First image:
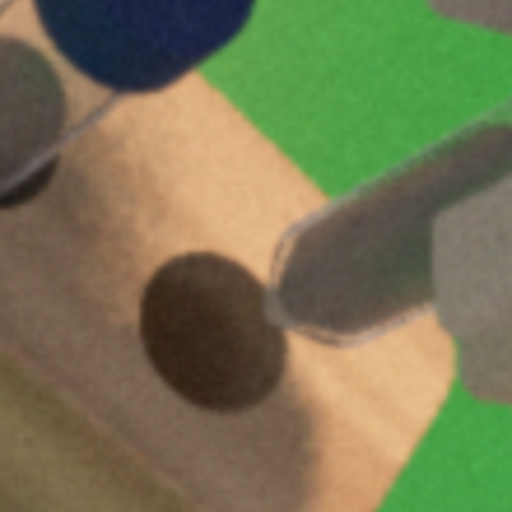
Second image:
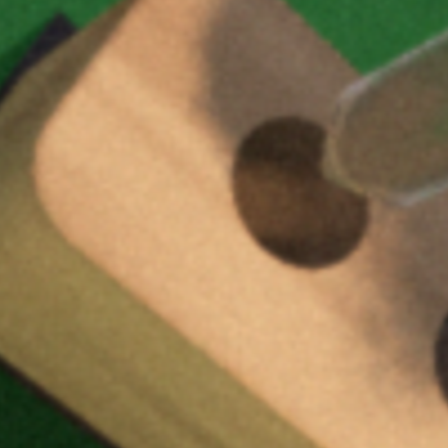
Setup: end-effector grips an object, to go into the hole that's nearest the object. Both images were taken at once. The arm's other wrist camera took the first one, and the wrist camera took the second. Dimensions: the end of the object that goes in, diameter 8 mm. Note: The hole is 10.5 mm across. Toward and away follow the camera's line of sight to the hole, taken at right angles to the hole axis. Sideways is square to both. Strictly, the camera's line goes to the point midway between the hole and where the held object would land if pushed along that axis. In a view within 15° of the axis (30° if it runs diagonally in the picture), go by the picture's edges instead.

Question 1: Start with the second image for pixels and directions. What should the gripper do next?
Shift the object 0.9 mm to the far side. Then guide it straight in.
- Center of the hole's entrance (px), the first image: (214, 332)
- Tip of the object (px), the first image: (277, 310)
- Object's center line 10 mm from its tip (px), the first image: (355, 269)
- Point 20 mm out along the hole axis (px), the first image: (367, 252)
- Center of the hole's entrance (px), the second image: (302, 193)
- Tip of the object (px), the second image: (335, 168)
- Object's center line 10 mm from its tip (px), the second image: (411, 129)
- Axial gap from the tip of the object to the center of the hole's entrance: 6.7 mm
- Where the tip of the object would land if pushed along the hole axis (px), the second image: (288, 191)
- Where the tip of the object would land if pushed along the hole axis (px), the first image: (229, 334)

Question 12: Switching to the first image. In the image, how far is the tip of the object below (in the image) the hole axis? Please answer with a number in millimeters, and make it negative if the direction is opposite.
0.5

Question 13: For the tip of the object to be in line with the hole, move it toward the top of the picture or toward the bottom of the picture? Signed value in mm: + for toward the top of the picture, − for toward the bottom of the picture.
0.5
